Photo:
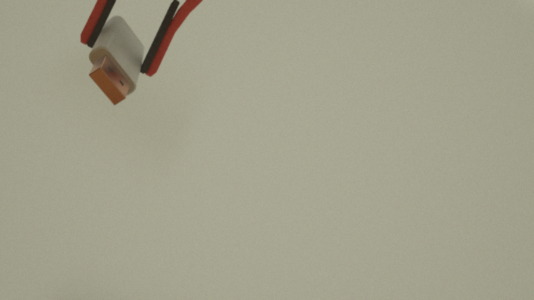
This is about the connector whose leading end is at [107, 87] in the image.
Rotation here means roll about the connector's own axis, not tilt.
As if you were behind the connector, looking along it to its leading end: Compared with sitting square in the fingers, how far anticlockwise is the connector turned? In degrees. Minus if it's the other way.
28
